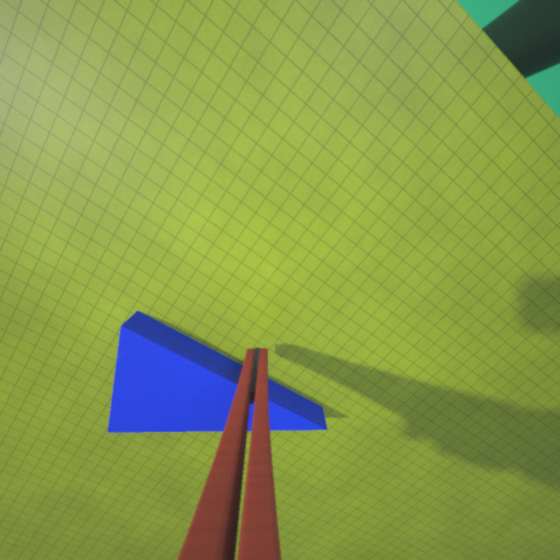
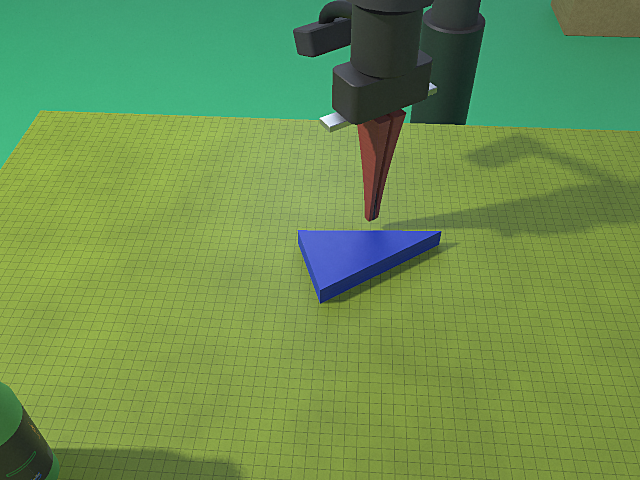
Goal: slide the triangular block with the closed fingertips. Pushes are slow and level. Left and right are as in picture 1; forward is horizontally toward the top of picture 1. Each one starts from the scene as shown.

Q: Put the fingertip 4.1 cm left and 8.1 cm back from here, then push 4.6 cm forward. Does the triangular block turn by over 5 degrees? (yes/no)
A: no

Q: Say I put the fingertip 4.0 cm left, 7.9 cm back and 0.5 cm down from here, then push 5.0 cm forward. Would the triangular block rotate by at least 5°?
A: No.

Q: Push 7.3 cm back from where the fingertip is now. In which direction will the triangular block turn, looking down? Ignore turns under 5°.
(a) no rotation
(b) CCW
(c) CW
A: c

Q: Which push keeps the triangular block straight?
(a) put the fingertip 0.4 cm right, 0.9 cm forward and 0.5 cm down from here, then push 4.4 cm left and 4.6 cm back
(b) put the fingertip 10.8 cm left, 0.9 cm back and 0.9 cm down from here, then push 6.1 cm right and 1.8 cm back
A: (b)

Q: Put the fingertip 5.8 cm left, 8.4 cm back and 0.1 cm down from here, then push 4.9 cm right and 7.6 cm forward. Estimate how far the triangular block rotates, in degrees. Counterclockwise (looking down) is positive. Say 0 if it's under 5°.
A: 37

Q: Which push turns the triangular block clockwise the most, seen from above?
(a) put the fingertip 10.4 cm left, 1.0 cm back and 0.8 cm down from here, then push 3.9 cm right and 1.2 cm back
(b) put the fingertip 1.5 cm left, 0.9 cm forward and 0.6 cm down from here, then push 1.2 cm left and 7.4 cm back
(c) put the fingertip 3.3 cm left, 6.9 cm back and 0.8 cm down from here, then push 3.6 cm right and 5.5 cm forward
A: (b)

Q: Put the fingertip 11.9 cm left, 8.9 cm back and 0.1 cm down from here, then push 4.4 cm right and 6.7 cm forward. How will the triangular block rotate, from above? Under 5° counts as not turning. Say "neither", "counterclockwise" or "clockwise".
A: clockwise

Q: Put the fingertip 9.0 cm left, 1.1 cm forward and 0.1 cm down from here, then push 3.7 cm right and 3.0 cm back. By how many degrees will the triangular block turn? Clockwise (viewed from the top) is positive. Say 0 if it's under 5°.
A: 0

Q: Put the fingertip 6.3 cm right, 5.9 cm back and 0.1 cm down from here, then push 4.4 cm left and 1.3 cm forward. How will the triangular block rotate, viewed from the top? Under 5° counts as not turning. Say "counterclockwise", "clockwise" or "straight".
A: straight

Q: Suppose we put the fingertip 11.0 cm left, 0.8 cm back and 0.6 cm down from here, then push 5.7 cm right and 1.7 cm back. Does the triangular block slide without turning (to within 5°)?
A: Yes.
